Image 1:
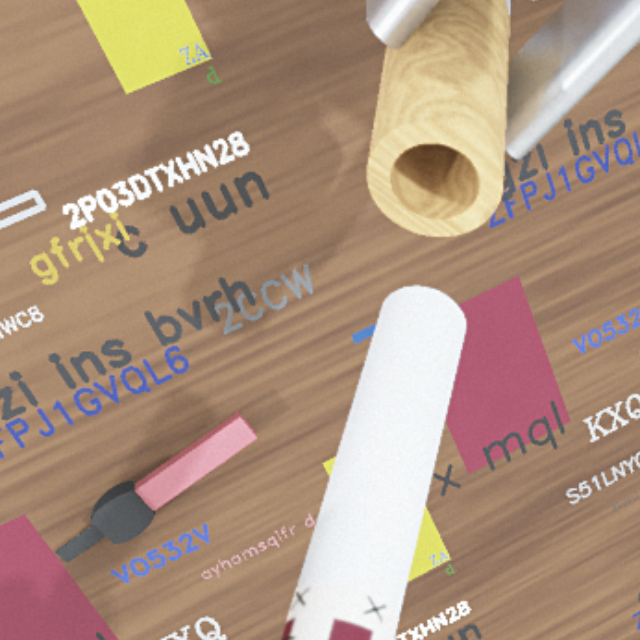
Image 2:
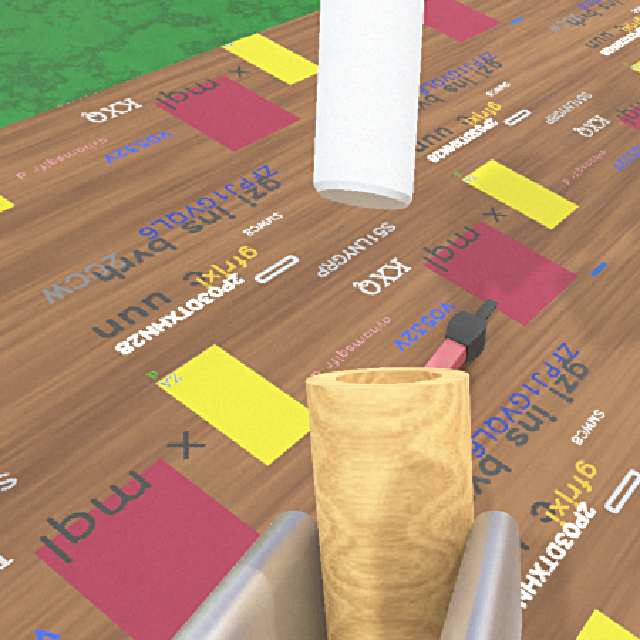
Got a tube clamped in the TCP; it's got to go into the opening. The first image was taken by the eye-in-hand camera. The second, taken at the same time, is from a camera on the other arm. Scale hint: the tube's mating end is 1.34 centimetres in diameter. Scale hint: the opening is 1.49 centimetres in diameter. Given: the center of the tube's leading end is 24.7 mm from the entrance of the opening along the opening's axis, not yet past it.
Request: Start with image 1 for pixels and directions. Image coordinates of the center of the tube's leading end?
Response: x=425, y=314
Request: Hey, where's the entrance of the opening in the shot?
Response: x=435, y=182
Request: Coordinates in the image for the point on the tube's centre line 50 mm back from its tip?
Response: x=348, y=603
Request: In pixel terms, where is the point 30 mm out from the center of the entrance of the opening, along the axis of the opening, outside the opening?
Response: x=421, y=317
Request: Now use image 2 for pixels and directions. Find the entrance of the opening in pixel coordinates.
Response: x=389, y=376
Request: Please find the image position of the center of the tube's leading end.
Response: x=363, y=199
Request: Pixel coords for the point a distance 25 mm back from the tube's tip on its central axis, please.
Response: x=373, y=11
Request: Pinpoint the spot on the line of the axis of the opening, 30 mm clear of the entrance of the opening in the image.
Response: x=377, y=154
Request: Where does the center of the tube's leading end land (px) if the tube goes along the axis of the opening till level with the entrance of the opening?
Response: x=374, y=373
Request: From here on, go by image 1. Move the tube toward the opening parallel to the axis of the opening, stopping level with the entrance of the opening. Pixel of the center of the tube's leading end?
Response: x=435, y=207
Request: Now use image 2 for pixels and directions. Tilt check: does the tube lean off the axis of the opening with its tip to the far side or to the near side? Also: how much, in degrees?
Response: near side, 3°
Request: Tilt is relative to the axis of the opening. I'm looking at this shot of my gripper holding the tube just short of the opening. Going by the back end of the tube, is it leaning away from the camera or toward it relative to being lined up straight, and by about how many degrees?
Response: Away from the camera, 3°
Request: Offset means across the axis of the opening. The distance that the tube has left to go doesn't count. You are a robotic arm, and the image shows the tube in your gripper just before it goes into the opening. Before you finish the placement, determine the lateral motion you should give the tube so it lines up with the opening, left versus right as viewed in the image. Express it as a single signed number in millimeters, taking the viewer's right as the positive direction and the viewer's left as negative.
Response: +2.1 mm
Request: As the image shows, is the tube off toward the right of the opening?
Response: No
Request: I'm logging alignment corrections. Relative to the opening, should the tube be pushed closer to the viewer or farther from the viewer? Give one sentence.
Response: It should be pushed closer to the viewer.
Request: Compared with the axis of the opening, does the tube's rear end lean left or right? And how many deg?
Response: right, 6°
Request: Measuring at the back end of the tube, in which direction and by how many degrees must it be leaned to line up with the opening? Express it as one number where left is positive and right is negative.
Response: +6°
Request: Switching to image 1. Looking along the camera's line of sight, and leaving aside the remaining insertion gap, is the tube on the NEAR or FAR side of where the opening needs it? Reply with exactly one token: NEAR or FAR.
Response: FAR
